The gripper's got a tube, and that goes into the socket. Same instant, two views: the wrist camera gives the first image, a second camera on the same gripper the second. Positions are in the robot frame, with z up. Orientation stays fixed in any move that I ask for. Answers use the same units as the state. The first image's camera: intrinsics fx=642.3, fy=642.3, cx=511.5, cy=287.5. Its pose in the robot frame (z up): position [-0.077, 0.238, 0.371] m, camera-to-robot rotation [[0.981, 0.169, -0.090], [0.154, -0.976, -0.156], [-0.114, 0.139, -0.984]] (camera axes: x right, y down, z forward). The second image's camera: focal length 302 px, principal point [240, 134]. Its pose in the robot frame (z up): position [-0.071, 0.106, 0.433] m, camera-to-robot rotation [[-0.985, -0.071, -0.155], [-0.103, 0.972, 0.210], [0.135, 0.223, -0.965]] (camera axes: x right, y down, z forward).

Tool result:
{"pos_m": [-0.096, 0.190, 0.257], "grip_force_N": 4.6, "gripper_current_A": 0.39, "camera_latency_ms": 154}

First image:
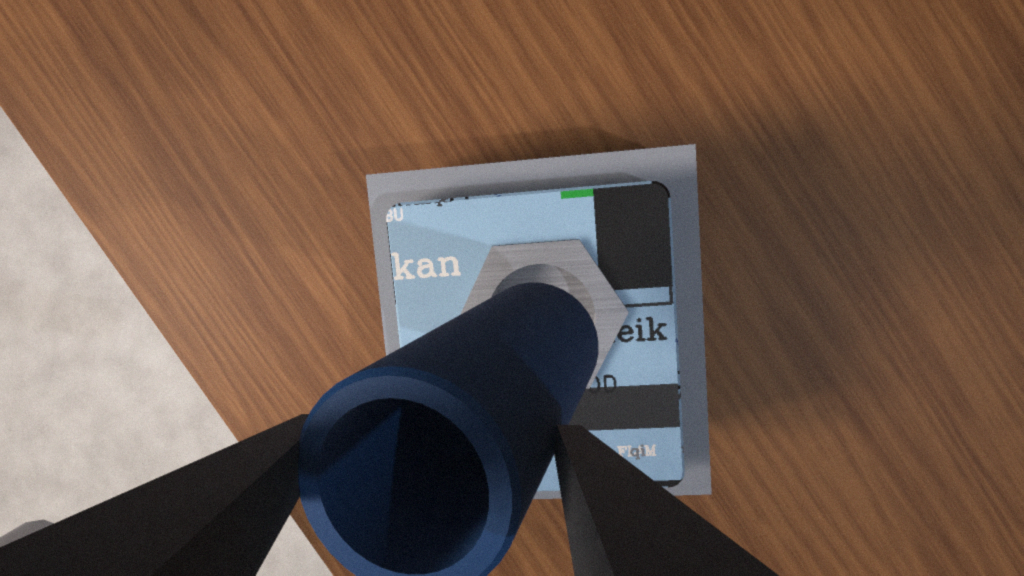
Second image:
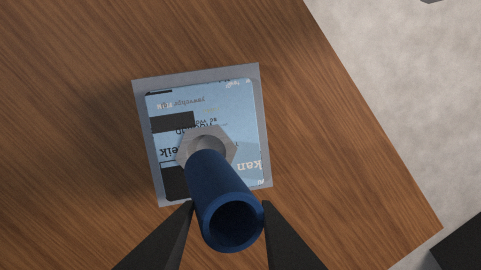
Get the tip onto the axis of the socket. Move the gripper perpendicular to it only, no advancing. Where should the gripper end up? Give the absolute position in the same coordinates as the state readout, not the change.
[-0.097, 0.189, 0.257]
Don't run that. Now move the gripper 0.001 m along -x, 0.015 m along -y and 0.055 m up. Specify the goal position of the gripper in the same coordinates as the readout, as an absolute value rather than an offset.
[-0.097, 0.175, 0.312]
